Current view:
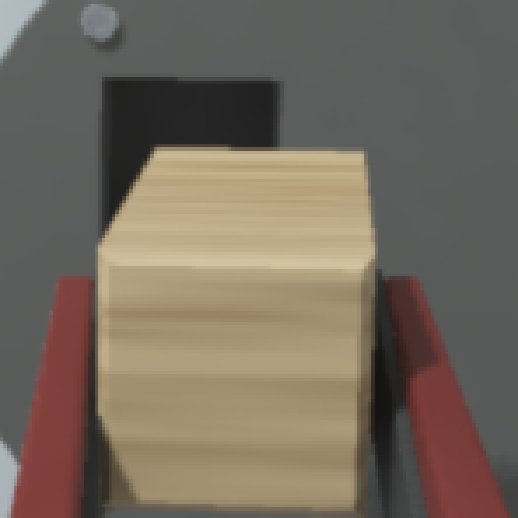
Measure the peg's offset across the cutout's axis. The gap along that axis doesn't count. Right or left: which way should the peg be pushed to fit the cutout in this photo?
It should be pushed to the left.

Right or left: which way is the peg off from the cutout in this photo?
It's off to the right.

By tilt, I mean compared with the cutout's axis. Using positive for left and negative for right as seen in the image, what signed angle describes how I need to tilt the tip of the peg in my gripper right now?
4°

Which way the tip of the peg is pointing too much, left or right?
It points too much to the right.

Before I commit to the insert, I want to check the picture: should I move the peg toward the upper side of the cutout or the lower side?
Move it toward the upper side in the picture.

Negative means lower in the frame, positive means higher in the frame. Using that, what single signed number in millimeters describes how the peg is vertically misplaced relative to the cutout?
-4.5 mm

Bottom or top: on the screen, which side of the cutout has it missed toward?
bottom
